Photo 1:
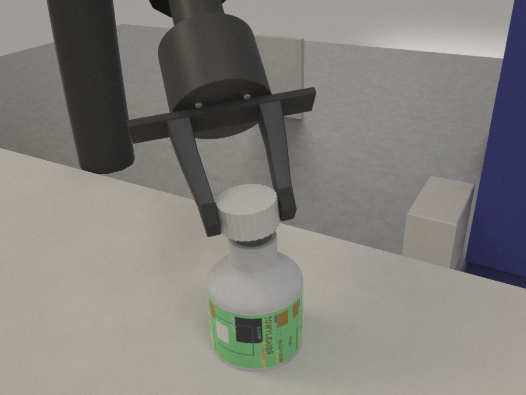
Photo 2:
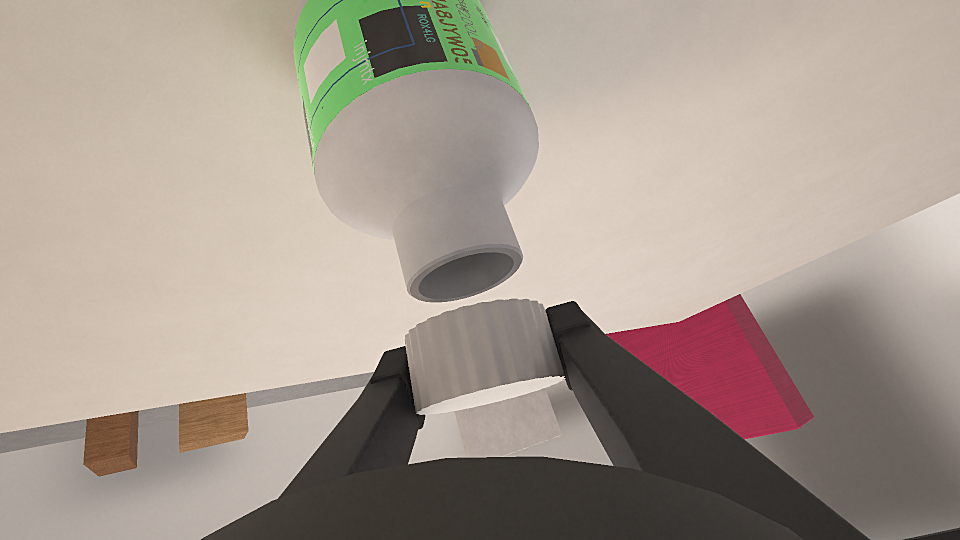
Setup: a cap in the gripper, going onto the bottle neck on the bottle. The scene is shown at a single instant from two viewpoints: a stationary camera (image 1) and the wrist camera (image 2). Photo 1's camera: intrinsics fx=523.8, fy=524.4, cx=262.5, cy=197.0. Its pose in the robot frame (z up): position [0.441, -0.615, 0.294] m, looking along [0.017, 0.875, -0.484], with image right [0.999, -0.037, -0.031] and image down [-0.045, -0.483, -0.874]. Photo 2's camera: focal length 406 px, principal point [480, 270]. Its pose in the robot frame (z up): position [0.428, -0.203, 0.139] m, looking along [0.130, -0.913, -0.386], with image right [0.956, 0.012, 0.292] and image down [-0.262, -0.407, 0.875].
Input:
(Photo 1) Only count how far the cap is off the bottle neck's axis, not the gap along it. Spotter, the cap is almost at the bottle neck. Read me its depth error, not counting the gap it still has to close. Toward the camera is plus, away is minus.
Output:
+6 mm
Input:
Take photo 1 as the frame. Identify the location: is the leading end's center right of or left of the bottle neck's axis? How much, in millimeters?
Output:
1 mm left
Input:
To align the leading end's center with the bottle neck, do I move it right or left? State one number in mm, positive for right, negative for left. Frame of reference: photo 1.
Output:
1
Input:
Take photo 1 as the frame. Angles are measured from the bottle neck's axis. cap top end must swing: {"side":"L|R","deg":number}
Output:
{"side":"R","deg":4.2}
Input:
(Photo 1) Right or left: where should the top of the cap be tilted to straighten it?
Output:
right
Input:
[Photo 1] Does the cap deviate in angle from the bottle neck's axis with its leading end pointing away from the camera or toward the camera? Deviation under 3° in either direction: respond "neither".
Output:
neither
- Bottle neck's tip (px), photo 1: [252, 235]
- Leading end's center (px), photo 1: [249, 224]
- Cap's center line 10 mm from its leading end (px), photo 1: [248, 211]
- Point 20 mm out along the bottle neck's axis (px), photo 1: [251, 210]
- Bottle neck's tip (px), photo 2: [466, 277]
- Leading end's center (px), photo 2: [475, 325]
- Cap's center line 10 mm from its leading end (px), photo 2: [483, 360]
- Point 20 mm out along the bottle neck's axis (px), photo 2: [488, 343]
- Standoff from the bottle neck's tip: 13 mm
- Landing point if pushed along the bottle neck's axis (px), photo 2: [463, 286]
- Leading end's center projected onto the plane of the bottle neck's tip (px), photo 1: [250, 240]
